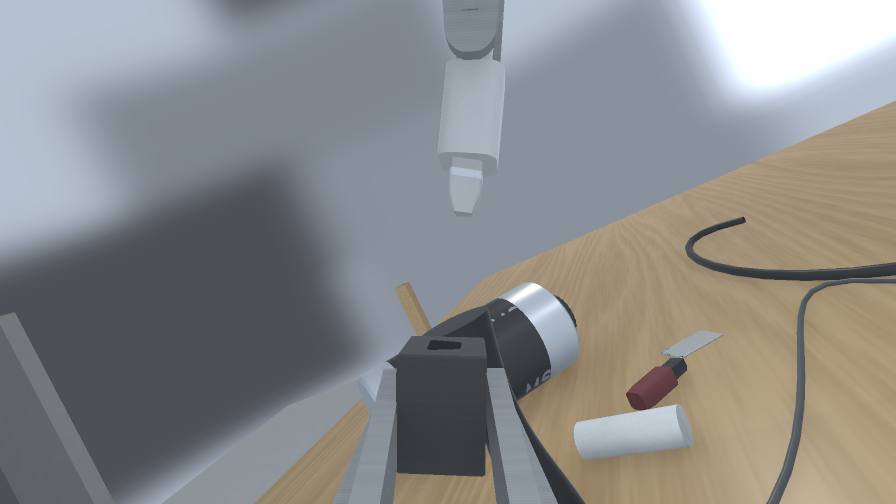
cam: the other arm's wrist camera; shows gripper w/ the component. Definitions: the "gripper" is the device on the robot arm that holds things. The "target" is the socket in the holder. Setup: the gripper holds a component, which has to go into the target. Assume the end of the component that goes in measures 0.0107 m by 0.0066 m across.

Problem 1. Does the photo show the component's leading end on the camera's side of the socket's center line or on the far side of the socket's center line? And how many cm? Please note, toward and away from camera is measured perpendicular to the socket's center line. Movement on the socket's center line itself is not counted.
0.2 cm to the camera's side
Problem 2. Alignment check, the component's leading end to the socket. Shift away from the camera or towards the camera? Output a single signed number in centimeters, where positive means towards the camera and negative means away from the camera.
-0.2
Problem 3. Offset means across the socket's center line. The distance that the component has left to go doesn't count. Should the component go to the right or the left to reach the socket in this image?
The left
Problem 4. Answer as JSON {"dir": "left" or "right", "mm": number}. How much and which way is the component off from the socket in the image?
{"dir": "right", "mm": 4}
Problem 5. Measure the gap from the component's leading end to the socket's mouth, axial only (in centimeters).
2.9
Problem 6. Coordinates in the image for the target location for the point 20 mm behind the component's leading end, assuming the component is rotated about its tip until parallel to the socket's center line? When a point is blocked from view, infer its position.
(465, 121)
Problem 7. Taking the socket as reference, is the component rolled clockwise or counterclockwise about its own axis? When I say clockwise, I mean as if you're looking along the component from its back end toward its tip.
Clockwise
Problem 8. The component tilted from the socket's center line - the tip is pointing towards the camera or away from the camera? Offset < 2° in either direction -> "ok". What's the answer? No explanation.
Towards
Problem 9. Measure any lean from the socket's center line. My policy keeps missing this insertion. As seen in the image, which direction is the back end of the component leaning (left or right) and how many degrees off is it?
Right, 5 degrees
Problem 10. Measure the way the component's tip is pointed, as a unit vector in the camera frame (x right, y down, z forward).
[-0.10, 0.99, -0.10]
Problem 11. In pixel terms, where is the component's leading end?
(463, 214)
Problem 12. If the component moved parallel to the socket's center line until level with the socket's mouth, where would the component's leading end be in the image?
(461, 347)
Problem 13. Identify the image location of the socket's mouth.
(444, 345)
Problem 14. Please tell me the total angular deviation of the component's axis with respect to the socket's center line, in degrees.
8
